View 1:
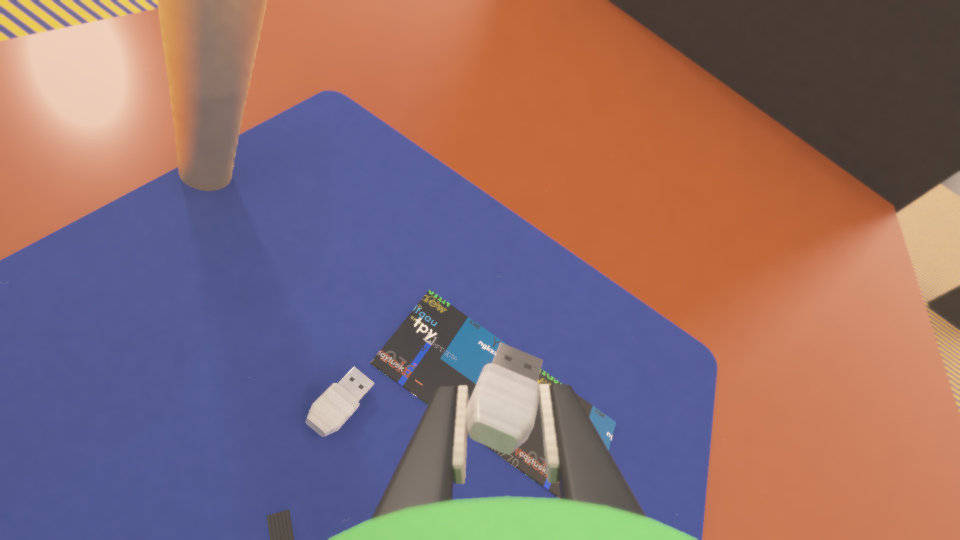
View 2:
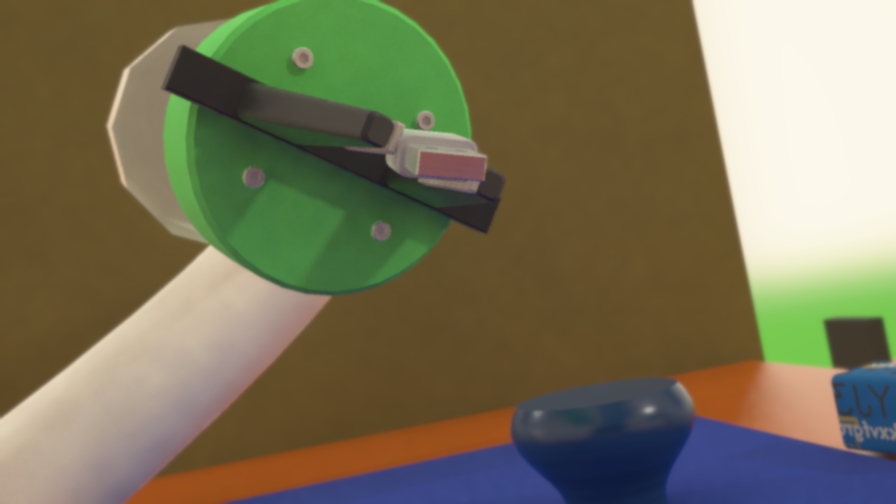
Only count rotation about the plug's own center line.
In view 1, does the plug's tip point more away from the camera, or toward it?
Away
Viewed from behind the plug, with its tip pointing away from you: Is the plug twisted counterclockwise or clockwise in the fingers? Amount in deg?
Clockwise, 20°
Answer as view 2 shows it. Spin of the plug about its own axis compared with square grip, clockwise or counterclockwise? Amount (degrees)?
Counterclockwise, 20°
